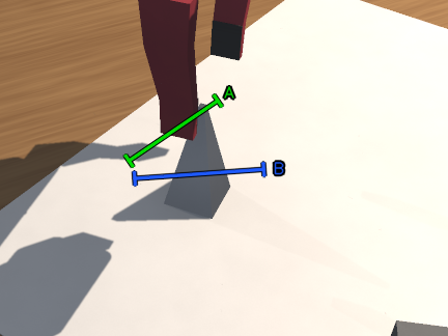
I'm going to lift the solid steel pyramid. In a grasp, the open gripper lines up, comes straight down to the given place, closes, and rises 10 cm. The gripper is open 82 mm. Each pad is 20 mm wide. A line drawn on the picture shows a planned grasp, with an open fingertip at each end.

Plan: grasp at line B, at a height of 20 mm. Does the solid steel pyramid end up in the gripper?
Yes
